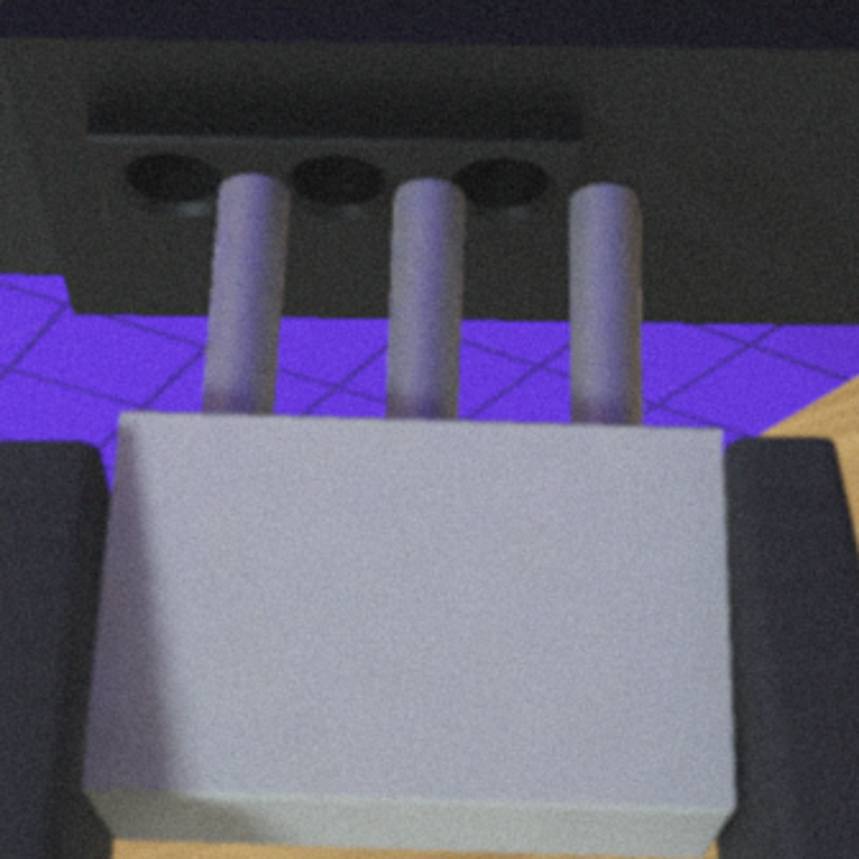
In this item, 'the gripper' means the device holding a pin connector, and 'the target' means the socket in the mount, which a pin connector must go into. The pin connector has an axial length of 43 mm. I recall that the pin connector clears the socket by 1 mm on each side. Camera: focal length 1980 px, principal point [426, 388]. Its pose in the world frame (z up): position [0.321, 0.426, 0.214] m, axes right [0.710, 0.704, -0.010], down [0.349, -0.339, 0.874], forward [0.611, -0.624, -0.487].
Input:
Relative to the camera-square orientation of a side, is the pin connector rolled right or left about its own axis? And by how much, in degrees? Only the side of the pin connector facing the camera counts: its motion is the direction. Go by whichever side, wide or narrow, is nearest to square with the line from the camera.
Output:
left, 0.8 degrees

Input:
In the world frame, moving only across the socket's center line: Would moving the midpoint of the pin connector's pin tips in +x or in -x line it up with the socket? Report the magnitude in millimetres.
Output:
0.0 mm

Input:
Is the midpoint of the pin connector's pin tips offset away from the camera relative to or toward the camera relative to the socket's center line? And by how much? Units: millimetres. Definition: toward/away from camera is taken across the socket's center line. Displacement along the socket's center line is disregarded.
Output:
toward, 7.0 mm

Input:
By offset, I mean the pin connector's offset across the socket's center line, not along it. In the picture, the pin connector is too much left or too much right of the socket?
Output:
Too much right

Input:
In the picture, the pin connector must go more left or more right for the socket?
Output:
More left

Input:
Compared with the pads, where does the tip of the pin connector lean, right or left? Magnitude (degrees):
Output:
right, 2.1 degrees

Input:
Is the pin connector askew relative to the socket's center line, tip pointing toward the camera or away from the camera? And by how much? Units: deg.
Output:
toward, 4.5 degrees

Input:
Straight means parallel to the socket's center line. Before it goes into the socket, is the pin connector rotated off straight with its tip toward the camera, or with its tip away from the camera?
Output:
It's rotated with its tip toward the camera.

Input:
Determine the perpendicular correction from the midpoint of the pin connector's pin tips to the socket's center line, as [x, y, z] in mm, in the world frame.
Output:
[0.0, -9.6, 0.0]

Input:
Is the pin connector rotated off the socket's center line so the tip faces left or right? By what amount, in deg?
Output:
right, 1.0 degrees

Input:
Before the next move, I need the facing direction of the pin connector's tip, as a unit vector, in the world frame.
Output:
[-0.04, 0.07, -1.00]
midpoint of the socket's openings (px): [337, 188]
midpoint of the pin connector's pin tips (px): [429, 197]
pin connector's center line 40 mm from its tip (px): [409, 774]
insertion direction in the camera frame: [0.01, -0.87, 0.49]
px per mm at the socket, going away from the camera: 7.9
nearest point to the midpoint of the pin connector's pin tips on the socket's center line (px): [334, 250]
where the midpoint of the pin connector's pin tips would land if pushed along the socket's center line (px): [430, 133]
